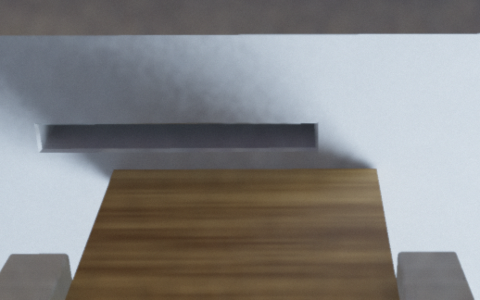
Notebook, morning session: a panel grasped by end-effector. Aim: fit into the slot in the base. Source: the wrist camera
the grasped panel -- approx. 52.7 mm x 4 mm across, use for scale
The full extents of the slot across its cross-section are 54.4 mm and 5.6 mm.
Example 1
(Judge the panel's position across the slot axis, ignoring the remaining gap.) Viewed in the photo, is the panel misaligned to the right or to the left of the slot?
Right
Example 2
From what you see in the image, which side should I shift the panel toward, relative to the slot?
The left
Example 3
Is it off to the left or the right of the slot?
right
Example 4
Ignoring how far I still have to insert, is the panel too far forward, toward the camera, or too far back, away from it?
It's too far back.
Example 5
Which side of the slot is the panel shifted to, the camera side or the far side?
The far side, 6.5 mm.
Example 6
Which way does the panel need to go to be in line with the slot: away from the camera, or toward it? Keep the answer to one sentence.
It needs to go toward the camera.
